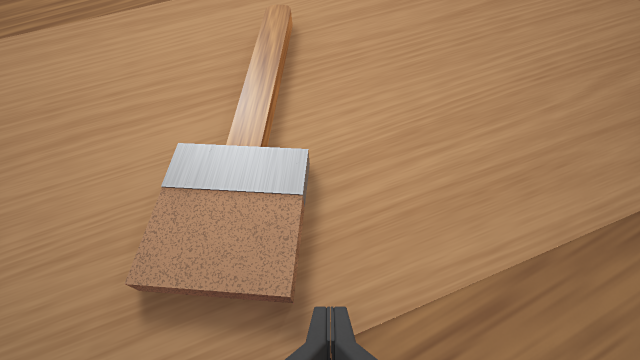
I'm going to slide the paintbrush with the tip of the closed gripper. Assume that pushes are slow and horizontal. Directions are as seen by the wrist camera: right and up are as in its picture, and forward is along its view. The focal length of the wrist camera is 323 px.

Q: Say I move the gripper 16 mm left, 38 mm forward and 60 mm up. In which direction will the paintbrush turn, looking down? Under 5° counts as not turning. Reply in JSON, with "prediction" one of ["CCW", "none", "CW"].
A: {"prediction": "none"}

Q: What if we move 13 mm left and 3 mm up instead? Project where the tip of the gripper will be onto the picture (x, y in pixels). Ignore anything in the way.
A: (296, 313)
